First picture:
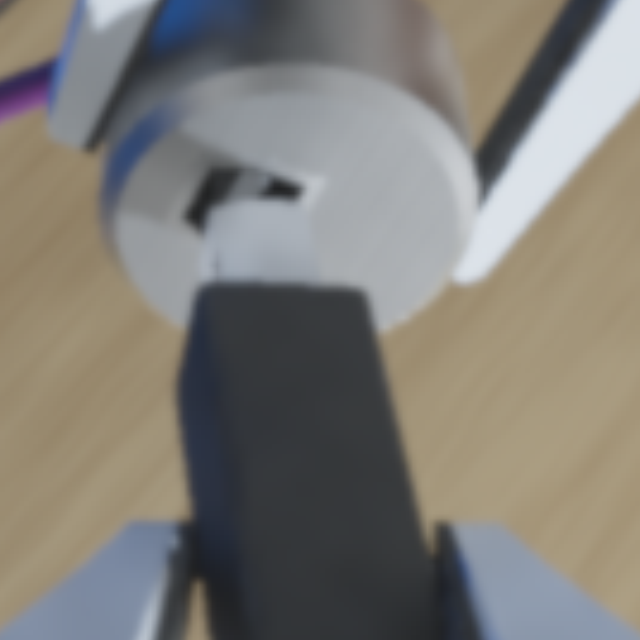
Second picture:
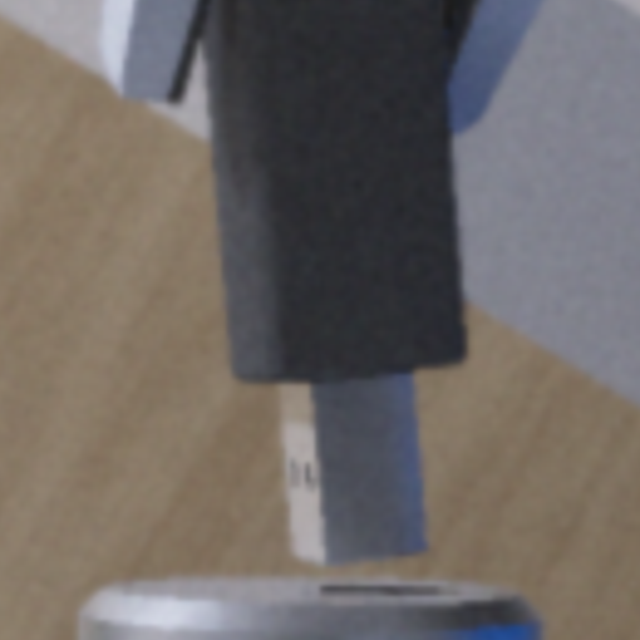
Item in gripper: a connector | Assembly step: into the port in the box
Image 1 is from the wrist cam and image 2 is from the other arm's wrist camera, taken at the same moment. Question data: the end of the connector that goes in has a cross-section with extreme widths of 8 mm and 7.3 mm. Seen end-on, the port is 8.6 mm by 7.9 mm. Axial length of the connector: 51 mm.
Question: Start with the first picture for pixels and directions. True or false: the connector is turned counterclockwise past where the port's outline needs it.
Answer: True

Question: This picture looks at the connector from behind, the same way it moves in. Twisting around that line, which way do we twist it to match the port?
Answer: Clockwise.

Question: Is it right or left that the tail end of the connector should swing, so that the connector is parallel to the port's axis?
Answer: Left

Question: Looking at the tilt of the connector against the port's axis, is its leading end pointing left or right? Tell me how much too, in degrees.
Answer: 7° left

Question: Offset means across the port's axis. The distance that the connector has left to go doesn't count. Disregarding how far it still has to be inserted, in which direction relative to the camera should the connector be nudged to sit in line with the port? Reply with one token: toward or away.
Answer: toward

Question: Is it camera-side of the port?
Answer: No.

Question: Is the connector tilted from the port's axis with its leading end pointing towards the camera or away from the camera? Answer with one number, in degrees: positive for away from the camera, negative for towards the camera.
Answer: 1
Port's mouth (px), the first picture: [240, 207]
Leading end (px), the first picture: [249, 237]
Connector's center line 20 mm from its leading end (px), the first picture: [283, 417]
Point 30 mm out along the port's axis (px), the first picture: [242, 492]
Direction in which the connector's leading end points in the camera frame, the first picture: [-0.11, -0.72, 0.68]
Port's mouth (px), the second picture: [379, 590]
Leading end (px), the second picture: [362, 555]
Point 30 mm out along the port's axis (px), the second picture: [385, 130]
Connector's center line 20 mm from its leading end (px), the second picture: [337, 251]
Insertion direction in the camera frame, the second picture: [-0.01, 1.00, 0.06]
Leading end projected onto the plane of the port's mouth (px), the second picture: [361, 589]
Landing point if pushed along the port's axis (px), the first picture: [249, 218]
